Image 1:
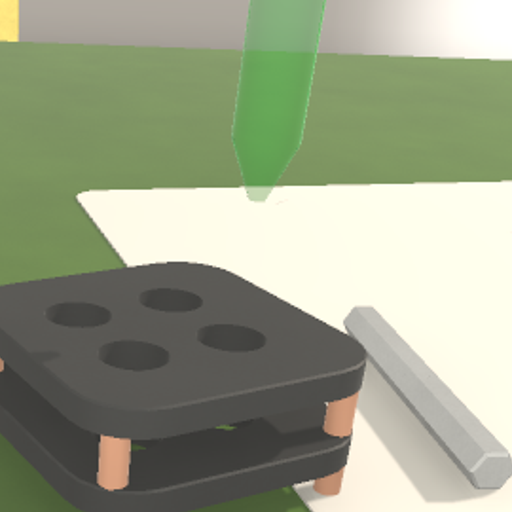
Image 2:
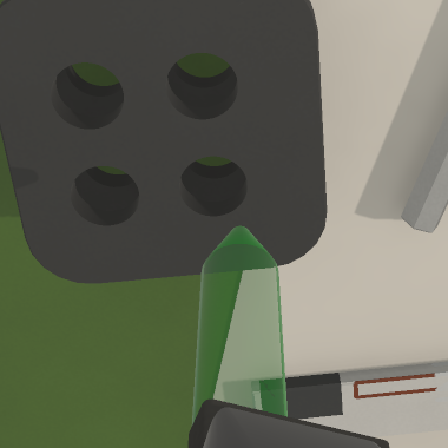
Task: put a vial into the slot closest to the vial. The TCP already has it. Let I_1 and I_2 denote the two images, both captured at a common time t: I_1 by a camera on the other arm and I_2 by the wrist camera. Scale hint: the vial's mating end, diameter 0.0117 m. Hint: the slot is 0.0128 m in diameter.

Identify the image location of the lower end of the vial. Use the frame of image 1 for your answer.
[256, 199]
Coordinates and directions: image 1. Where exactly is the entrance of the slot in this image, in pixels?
[231, 337]
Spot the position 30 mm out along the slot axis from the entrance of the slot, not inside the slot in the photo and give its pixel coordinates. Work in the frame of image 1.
[251, 170]
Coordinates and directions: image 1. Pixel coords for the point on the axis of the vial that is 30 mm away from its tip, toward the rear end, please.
[285, 17]
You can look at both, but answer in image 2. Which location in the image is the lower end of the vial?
[240, 233]
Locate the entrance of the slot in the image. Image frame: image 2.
[213, 186]
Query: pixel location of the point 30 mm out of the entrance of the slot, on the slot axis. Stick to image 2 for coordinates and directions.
[212, 279]
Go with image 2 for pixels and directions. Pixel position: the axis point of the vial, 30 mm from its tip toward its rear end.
[240, 369]
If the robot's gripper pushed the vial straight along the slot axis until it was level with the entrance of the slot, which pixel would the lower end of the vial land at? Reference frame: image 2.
[237, 165]
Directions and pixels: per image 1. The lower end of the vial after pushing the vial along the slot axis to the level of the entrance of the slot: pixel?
[240, 326]
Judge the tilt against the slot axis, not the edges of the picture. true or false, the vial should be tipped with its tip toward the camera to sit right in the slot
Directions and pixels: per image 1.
true
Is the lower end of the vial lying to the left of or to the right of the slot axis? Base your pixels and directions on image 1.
right
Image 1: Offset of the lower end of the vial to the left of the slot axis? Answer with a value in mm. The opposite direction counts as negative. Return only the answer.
-1.4
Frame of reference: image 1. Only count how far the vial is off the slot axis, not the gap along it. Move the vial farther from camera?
No
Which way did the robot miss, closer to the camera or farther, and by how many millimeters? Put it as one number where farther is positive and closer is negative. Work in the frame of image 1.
+6.1 mm
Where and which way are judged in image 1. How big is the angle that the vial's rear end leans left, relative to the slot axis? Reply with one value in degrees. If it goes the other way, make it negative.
-1
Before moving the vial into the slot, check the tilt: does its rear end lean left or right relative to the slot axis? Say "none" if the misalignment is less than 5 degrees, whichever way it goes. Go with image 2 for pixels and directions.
none
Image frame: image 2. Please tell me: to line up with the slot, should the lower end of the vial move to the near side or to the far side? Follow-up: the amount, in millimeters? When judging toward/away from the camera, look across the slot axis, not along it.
far side, 4.3 mm
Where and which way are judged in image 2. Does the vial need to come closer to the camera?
No.
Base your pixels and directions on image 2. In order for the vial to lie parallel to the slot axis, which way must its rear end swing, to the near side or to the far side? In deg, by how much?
near side, 4 degrees
